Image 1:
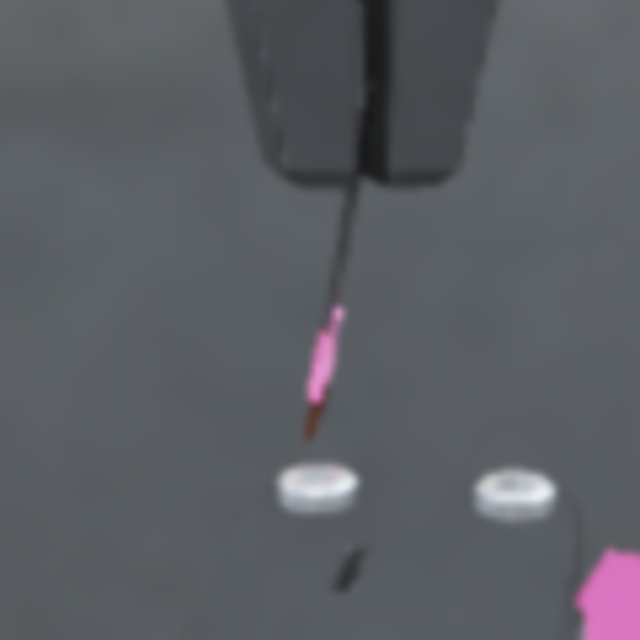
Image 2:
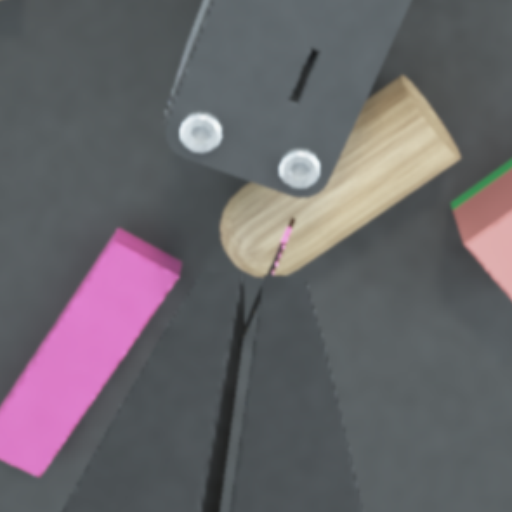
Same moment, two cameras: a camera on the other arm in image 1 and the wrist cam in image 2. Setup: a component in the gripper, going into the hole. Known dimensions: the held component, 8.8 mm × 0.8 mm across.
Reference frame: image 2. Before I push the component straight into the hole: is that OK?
Not yet. Swing the component's back end 10.0° to the right and 3.7° away from the viewer, pivoting on its leading end. Twist it 2.2° clockwise, as seen from its back end. Move the component 3 mm to the right and 28 mm toward the viewer. Then guide it straight in.
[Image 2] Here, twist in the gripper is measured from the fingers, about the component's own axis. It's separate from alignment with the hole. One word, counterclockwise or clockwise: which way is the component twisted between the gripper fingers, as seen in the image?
clockwise
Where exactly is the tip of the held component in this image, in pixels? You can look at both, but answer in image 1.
(314, 424)
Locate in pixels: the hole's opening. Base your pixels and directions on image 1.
(350, 567)
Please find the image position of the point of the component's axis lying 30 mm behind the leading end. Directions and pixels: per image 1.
(367, 96)
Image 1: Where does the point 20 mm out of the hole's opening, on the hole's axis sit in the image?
(342, 326)
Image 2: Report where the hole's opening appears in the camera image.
(304, 76)
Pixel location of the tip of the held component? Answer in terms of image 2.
(285, 240)
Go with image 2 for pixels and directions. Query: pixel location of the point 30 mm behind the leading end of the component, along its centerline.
(246, 325)
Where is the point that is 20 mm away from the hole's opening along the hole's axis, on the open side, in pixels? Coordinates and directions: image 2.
(306, 121)
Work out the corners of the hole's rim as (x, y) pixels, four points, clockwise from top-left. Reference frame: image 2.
(311, 49), (319, 52), (297, 103), (289, 100)
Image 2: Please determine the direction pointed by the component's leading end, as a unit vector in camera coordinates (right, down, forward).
[0.12, -0.32, 0.94]
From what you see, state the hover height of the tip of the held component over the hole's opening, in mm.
2 mm
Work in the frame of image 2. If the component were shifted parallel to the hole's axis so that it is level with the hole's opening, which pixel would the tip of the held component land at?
(285, 234)
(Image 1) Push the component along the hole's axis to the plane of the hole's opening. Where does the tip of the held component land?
(315, 448)
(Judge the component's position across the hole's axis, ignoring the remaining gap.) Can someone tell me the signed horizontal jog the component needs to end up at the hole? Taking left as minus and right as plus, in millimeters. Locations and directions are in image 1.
+3 mm
